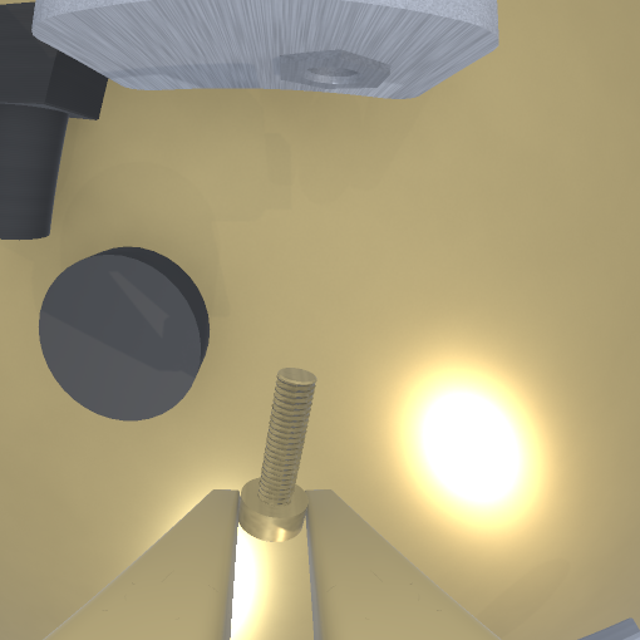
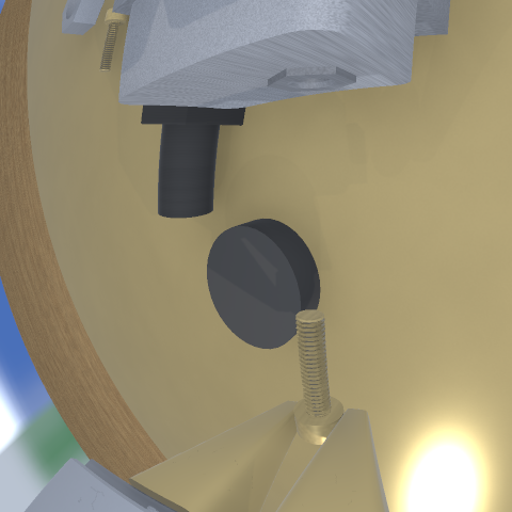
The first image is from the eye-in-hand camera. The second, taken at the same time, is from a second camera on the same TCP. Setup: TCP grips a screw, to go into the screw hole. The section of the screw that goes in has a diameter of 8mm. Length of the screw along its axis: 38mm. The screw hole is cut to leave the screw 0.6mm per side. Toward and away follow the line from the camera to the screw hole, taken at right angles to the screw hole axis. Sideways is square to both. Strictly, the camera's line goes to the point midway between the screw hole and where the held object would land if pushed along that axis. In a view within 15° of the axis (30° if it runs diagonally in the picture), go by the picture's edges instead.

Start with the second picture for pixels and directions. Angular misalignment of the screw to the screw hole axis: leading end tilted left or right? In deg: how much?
Right, 7 degrees
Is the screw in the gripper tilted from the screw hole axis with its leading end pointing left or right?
Right
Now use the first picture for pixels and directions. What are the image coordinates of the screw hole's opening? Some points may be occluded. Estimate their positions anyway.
x=332, y=76
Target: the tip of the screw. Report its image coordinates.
x=297, y=374
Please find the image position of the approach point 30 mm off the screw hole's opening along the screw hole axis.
x=323, y=239
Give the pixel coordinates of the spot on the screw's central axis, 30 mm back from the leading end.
x=274, y=497
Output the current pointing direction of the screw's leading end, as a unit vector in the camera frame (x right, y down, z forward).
[0.14, -0.95, -0.27]
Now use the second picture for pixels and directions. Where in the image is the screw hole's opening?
x=311, y=83
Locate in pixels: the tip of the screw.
x=310, y=314
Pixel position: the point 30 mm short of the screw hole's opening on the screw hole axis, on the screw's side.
x=311, y=210
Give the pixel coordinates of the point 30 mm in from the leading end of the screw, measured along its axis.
x=318, y=410
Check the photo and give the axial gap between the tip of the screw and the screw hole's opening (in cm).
5.62 cm
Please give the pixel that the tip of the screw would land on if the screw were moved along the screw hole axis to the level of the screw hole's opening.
x=297, y=84
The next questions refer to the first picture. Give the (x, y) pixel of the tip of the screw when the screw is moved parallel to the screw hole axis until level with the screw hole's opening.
x=315, y=73
